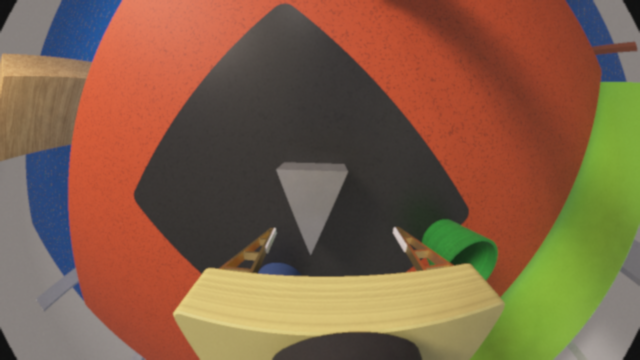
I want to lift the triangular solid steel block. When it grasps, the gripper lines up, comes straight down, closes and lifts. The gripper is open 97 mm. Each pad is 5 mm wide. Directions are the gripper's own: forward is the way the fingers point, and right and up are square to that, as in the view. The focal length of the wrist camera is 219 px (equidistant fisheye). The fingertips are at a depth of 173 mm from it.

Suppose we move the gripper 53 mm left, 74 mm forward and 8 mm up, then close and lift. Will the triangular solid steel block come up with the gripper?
No.
